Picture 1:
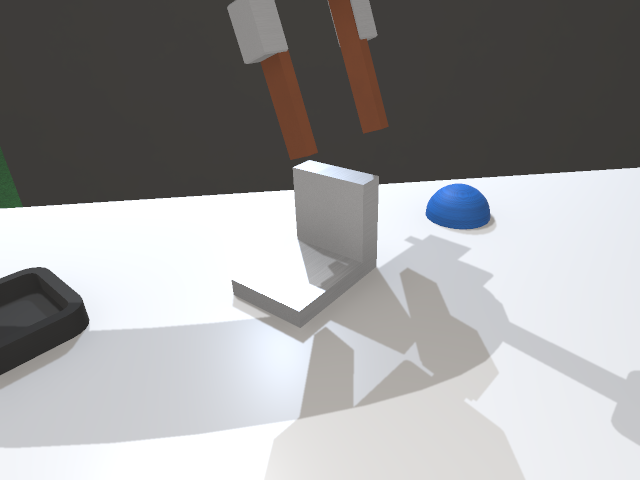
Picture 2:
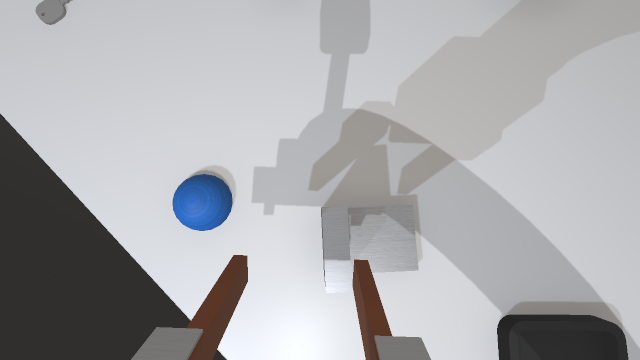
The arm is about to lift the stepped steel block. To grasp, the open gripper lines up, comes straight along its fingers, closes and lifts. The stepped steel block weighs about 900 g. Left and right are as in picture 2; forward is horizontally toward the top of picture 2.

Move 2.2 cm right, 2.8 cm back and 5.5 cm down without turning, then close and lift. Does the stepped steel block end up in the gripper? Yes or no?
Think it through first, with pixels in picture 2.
Open fingertips: (290, 291) and (372, 294)
Their height above the table: 2.5 cm
Way in: clear.
Between the pads: nothing. They close 0.3 cm to the side of it.
Answer: No
